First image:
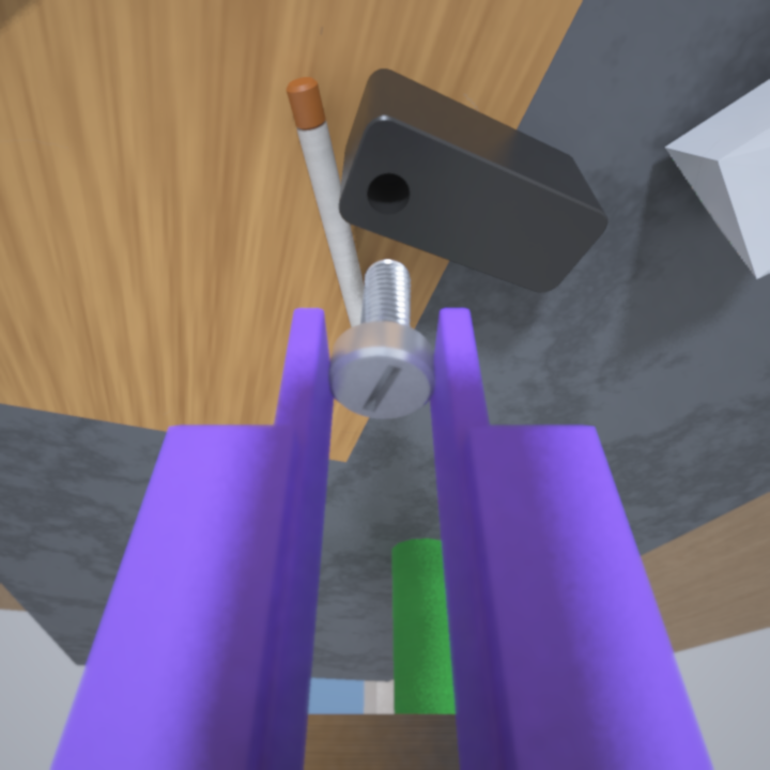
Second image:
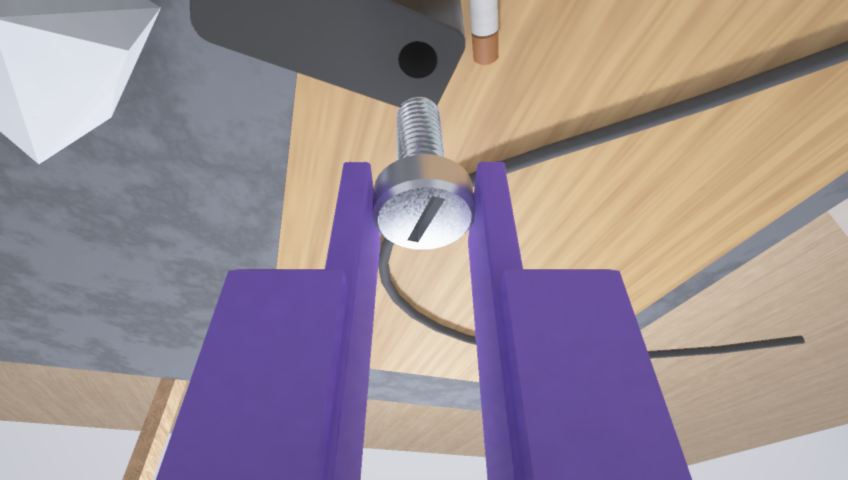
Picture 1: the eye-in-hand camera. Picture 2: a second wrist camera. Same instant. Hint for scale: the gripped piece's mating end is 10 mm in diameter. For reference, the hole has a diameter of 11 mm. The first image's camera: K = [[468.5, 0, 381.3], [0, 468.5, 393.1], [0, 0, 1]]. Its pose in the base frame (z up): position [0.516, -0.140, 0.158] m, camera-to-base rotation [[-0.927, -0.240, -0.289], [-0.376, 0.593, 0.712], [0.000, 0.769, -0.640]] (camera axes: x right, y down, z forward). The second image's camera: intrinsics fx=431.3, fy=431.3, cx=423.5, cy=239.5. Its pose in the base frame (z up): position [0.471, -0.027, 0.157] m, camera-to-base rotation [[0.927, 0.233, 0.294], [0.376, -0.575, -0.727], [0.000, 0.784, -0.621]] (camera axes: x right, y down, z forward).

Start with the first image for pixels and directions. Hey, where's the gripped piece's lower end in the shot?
[387, 277]

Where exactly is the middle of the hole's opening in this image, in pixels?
[388, 194]

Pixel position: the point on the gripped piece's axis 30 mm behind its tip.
[381, 380]

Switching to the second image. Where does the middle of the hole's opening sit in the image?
[417, 60]

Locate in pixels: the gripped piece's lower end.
[418, 114]

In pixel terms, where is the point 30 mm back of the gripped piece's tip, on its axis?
[424, 212]

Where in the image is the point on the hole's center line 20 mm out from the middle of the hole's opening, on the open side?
[417, 102]

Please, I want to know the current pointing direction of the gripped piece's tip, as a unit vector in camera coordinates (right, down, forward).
[-0.05, -0.78, 0.62]

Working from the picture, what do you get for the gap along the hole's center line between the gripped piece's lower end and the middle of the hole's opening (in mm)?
29.8 mm

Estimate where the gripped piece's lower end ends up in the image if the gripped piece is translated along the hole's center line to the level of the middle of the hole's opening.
[419, 48]

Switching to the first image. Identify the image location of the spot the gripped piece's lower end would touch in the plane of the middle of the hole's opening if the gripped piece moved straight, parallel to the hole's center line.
[386, 207]

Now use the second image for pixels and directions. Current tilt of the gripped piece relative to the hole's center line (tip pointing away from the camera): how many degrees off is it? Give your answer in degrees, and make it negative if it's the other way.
0

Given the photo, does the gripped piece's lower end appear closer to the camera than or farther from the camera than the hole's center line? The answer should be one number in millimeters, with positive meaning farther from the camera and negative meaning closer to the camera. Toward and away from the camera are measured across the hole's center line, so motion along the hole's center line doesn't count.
-3.5

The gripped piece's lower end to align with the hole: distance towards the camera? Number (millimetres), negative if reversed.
-3.5
